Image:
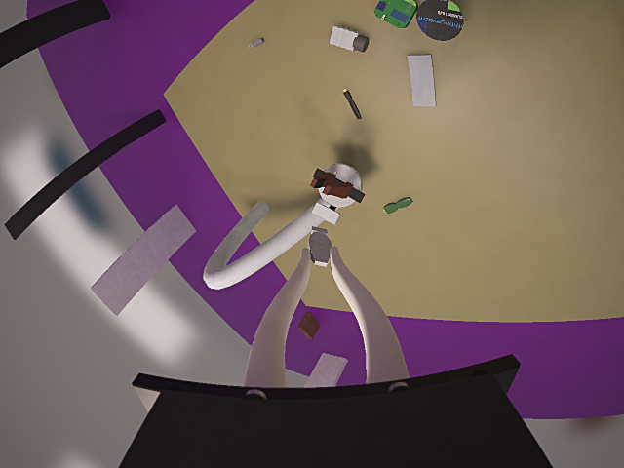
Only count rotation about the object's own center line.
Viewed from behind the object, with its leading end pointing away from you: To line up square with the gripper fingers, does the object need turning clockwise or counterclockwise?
Counterclockwise
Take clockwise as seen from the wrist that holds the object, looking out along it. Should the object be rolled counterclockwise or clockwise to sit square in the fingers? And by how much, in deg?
16 deg counterclockwise
